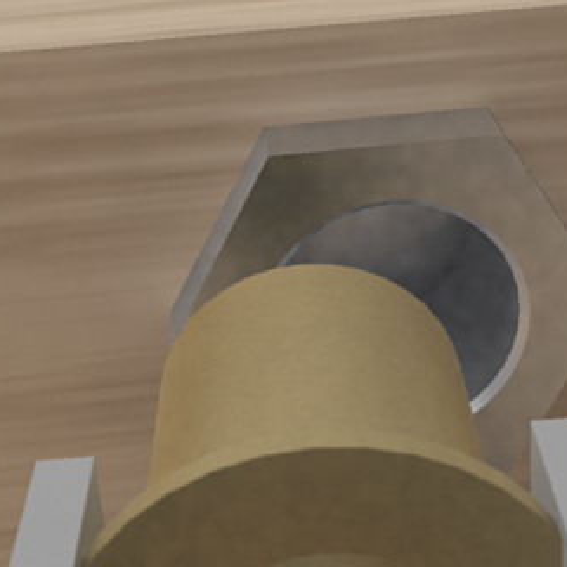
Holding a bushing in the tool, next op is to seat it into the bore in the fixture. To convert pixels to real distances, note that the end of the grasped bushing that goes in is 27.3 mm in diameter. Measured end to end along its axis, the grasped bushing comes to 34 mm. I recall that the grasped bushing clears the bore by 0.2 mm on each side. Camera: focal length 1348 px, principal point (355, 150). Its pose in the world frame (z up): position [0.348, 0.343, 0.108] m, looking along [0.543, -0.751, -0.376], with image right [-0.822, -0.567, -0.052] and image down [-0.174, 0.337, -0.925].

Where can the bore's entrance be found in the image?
(395, 325)
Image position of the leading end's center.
(312, 399)
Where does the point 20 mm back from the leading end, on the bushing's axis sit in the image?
(321, 543)
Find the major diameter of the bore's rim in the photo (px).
258 px
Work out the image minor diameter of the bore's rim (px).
223 px
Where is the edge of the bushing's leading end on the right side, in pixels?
(460, 368)
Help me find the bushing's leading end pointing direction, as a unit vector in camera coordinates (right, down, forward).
[-0.07, -0.38, 0.92]
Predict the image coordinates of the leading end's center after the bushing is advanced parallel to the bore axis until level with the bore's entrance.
(294, 288)
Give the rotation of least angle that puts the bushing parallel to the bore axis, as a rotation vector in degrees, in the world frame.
[0, 0, 3]
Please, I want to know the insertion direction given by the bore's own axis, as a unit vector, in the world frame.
[0.66, -0.75, 0.00]
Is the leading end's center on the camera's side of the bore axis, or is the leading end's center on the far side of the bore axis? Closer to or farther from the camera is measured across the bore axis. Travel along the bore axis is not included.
Camera's side
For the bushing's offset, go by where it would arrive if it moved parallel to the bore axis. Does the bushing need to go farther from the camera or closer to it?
Farther from the camera, by 7 mm.
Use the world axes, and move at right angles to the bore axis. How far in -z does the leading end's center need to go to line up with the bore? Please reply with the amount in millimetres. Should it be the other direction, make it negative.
+6
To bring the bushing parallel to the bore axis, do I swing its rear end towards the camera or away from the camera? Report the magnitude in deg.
0 degrees
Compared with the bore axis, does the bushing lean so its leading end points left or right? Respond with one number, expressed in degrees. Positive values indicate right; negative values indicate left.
+3
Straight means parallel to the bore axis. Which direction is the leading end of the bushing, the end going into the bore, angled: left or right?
right
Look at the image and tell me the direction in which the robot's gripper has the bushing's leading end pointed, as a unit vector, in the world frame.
[0.62, -0.78, 0.01]
